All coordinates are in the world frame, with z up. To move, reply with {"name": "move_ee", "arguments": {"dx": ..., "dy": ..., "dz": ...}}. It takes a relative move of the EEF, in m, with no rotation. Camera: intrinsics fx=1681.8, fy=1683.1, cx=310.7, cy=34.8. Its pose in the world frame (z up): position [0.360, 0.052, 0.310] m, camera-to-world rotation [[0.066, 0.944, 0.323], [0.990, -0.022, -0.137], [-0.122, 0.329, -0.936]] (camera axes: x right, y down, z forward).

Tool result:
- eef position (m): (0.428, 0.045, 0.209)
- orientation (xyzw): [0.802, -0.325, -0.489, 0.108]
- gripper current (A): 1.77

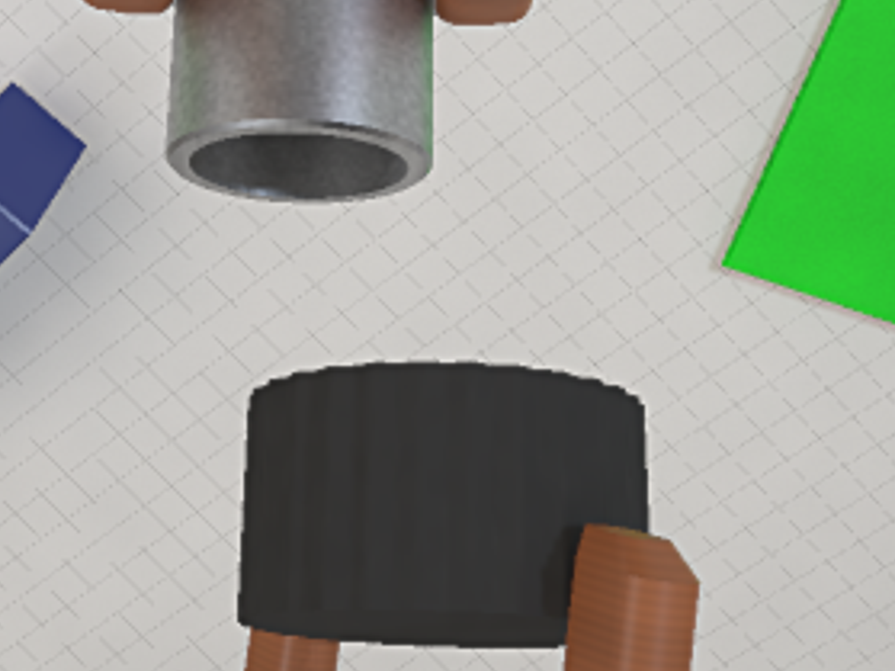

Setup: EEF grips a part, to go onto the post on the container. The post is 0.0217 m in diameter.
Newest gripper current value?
1.77 A
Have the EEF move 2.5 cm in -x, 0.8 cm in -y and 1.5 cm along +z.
{"name": "move_ee", "arguments": {"dx": -0.025, "dy": -0.008, "dz": 0.015}}
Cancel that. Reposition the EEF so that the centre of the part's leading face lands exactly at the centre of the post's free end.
{"name": "move_ee", "arguments": {"dx": -0.011, "dy": -0.012, "dz": -0.018}}
